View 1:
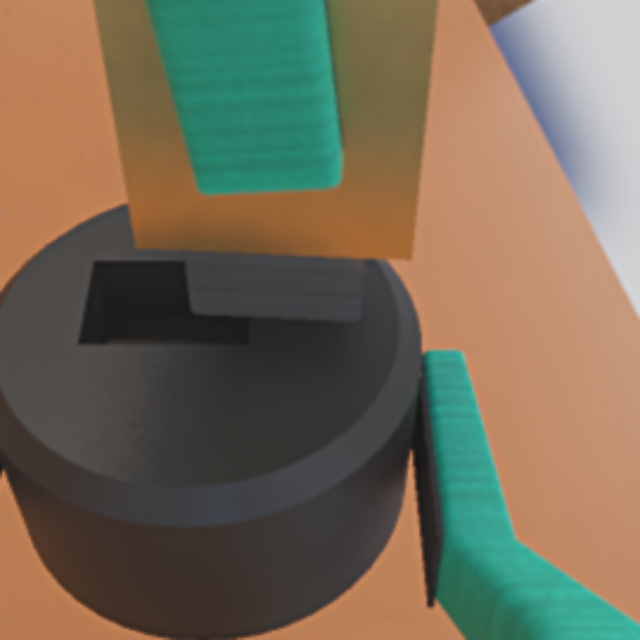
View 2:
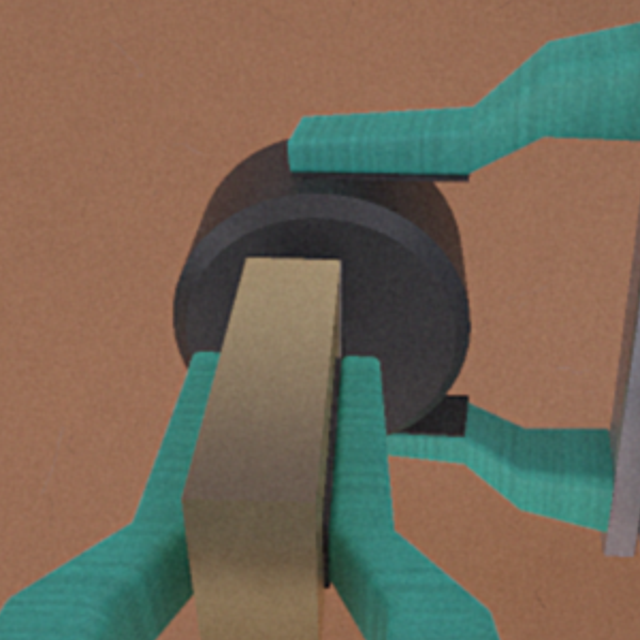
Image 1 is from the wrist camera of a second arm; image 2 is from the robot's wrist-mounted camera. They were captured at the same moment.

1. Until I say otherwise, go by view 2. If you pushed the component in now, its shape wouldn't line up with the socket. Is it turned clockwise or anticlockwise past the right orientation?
It's turned clockwise past it.
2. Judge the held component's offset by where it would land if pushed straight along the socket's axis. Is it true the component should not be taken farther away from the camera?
No
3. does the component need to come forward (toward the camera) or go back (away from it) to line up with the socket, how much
back, 11.2 mm
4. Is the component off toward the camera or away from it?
toward
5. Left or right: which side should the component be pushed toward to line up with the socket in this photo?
right
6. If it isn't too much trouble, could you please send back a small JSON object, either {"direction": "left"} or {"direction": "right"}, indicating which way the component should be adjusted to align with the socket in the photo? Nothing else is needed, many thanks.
{"direction": "right"}
